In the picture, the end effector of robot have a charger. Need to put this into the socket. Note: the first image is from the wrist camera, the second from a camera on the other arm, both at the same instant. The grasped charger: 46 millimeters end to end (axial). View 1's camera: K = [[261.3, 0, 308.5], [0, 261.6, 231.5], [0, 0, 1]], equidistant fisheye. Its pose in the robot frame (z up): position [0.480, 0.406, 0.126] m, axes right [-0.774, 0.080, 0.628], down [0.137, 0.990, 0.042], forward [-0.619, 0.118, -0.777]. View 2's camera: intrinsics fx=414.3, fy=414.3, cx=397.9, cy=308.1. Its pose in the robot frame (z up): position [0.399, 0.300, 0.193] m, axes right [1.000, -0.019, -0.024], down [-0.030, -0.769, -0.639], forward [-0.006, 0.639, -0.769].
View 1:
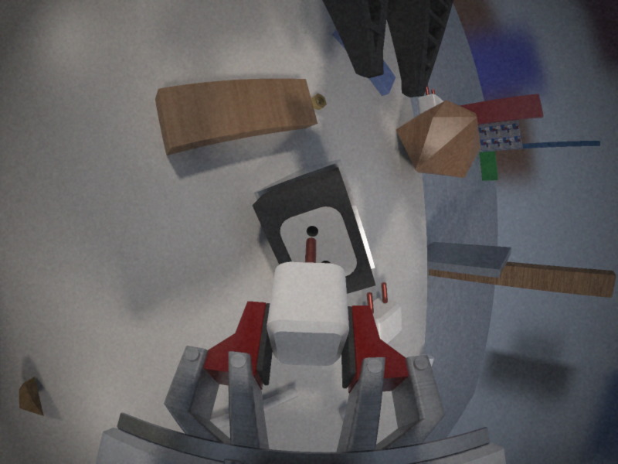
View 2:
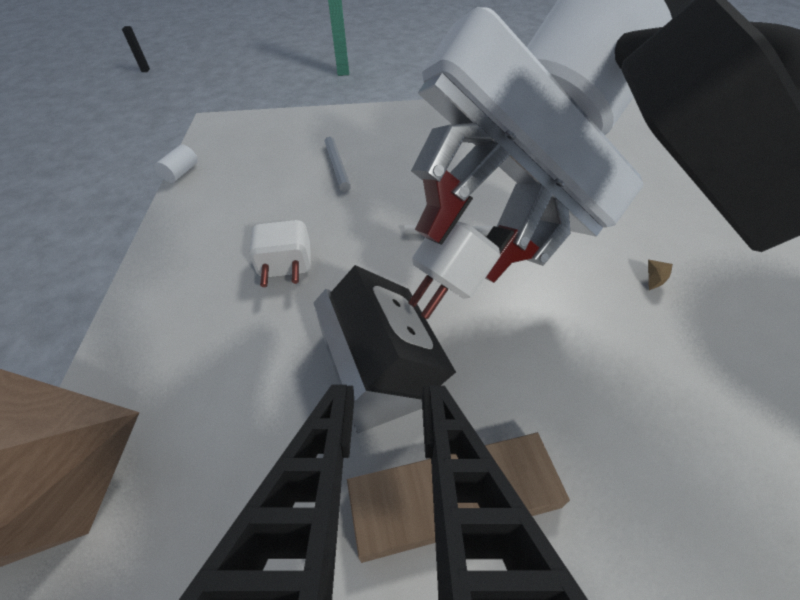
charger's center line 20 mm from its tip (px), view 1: (309, 291)
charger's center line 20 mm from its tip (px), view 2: (440, 277)
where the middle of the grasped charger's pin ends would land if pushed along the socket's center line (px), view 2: (408, 319)
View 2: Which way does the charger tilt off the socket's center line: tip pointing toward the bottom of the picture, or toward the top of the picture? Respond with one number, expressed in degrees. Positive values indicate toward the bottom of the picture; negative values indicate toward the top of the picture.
11
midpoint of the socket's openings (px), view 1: (319, 248)
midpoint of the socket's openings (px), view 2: (403, 316)
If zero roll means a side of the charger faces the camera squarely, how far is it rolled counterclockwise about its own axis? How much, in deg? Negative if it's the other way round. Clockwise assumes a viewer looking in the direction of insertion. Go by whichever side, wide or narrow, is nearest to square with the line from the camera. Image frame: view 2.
27
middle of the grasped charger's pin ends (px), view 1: (310, 255)
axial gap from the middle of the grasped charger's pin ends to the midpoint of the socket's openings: 6.2 mm
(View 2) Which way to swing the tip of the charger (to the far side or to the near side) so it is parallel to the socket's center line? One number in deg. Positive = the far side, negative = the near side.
16
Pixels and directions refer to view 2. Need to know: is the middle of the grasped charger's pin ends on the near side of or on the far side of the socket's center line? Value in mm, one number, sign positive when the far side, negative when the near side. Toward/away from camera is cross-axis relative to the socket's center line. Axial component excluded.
2.4
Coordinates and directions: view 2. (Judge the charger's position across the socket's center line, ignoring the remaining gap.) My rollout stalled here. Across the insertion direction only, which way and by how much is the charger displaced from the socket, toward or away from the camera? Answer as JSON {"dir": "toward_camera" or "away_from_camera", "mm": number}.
{"dir": "away_from_camera", "mm": 2.4}
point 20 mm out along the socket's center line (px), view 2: (431, 289)
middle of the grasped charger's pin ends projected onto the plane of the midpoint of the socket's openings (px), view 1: (311, 249)
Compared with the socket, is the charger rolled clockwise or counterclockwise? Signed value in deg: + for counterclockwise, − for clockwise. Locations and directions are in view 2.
-23
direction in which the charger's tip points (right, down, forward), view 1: [0.03, -0.66, 0.75]
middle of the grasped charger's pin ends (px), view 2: (417, 311)
